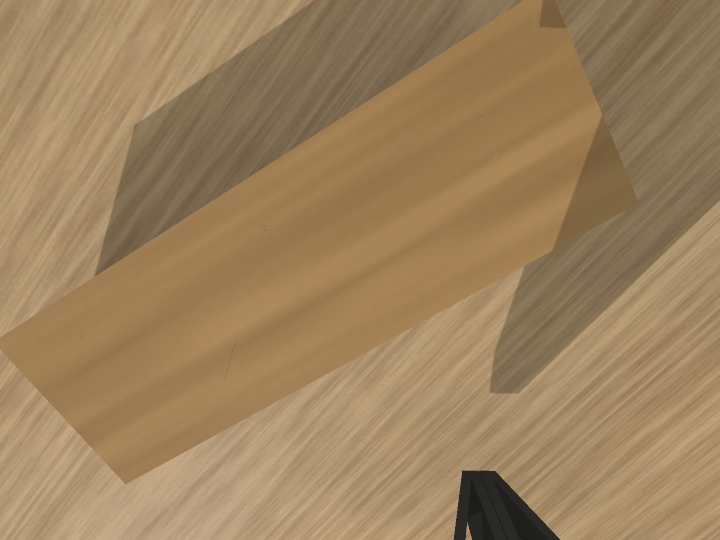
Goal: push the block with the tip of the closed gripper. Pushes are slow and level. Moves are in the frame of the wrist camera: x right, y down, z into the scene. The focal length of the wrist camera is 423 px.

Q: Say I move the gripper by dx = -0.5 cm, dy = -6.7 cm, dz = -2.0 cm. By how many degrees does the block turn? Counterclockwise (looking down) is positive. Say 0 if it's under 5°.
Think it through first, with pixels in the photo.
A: The push goes from [476, 491] to [476, 158].
In the photo, it goes mostly up.
The center of mass is at [311, 254].
The push's line passes right of the center of mass.
Pushing up, right of the center of mass, turns it counterclockwise.
Answer: 24

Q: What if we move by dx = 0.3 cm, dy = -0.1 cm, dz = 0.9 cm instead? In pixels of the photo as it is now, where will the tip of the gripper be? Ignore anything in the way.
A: [479, 466]

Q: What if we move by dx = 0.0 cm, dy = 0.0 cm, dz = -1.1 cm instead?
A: [489, 520]

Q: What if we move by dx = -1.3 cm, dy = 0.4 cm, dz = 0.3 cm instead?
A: [412, 499]
